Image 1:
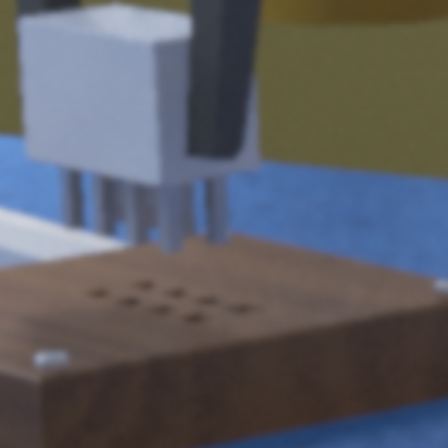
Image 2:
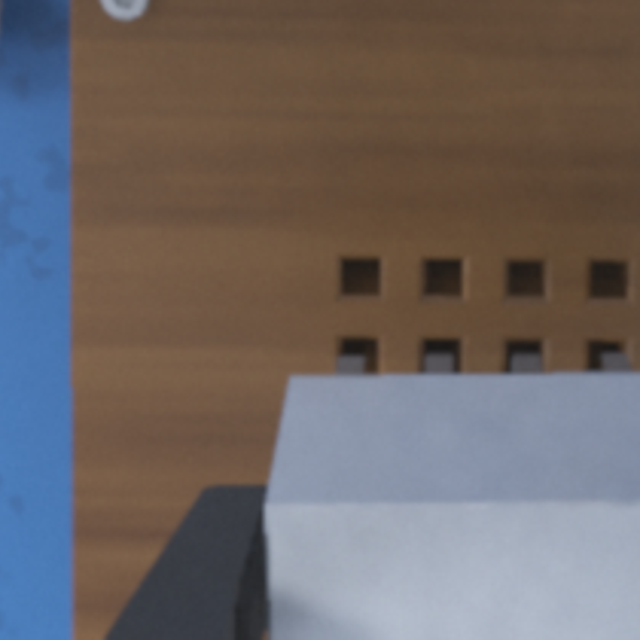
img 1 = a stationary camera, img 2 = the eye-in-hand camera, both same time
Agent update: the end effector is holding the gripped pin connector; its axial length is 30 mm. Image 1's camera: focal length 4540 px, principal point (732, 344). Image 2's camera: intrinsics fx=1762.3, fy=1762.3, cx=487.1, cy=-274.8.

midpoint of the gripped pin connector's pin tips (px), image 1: (145, 235)
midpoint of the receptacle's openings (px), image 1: (172, 300)
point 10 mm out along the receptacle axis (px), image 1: (169, 231)
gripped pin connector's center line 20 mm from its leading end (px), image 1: (138, 96)
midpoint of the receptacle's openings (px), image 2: (484, 320)
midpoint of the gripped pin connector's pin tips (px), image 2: (483, 409)
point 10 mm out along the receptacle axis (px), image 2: (486, 368)
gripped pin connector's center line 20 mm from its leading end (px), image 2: (487, 533)
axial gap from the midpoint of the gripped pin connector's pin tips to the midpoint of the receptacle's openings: 10.0 mm
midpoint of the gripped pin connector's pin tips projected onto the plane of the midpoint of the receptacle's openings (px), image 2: (481, 359)
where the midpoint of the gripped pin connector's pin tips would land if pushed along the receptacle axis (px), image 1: (148, 304)
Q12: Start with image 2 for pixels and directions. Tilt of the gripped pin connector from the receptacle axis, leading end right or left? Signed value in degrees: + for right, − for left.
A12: 0
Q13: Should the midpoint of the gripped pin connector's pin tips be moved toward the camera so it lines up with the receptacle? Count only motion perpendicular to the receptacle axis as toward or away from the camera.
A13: yes
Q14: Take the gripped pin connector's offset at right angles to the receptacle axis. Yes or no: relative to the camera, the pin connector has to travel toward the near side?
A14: Yes
